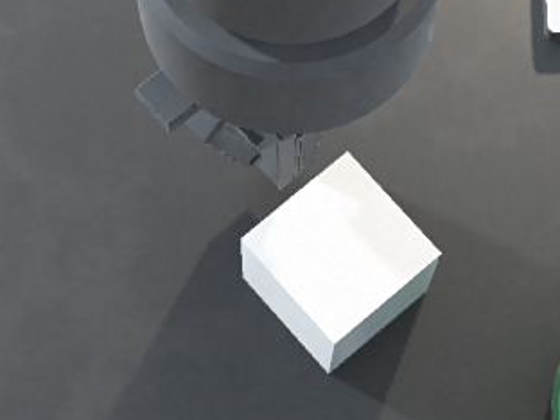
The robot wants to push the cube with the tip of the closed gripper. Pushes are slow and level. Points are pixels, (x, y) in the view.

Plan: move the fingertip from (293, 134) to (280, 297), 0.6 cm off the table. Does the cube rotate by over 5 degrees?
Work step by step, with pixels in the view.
In the view, it goes mostly down.
The center of mass is at (337, 265). Projected to the push's height, it's at (335, 279).
The push's line passes left of the center of mass.
Pushing down, left of the center of mass, turns it counterclockwise.
Answer: Yes
